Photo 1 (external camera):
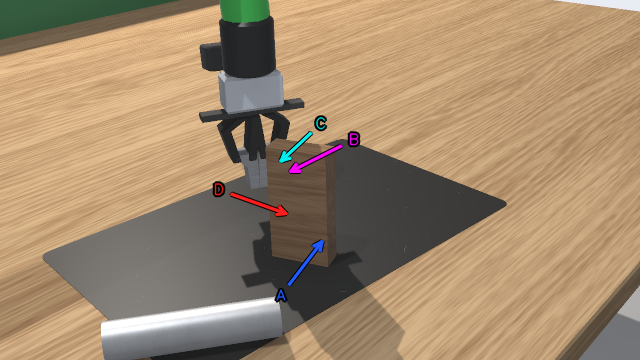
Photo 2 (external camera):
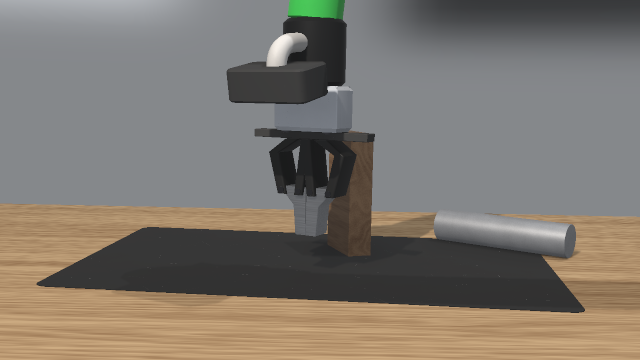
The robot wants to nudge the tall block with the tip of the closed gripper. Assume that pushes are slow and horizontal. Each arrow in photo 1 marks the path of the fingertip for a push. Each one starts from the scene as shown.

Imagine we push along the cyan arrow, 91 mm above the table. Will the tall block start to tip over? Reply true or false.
true

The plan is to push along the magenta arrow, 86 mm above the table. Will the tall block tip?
Yes
